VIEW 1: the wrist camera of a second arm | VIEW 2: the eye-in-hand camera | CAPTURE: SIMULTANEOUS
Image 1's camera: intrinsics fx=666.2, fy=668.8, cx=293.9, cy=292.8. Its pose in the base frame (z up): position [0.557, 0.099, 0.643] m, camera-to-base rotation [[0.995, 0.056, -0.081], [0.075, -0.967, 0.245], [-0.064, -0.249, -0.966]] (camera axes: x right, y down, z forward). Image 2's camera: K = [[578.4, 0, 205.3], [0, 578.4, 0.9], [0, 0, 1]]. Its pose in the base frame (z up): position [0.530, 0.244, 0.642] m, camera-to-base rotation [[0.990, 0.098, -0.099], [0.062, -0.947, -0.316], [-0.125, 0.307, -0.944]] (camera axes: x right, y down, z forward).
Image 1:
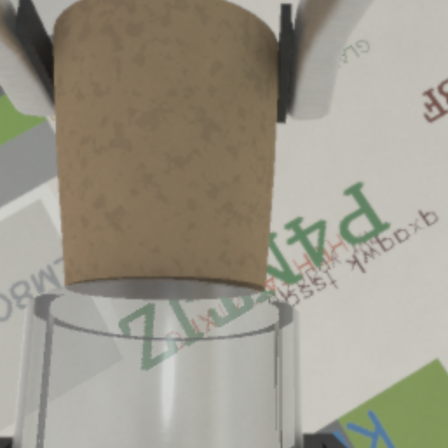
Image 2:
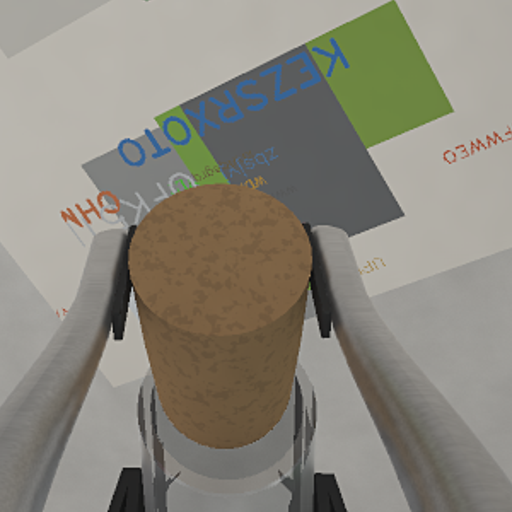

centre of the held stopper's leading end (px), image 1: (167, 289)
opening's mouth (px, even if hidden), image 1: (167, 315)
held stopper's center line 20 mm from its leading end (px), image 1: (168, 165)
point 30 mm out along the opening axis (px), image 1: (174, 136)
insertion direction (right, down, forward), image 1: [0.01, 0.96, -0.26]
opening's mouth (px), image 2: (226, 397)
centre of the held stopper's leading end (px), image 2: (223, 372)
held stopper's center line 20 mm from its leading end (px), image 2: (221, 314)
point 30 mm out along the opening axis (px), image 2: (224, 290)
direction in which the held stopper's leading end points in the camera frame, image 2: [0.03, 0.90, 0.43]
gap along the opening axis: 5 mm
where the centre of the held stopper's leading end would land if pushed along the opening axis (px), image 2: (224, 388)
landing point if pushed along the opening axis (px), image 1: (166, 318)
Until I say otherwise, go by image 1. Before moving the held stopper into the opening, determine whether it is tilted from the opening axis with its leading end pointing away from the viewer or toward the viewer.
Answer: away
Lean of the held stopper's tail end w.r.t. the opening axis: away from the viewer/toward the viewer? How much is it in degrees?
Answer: toward, 8 degrees
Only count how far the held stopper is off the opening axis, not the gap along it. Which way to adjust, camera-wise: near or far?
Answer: Near.
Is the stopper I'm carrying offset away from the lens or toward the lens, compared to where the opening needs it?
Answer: It's offset away from the lens.
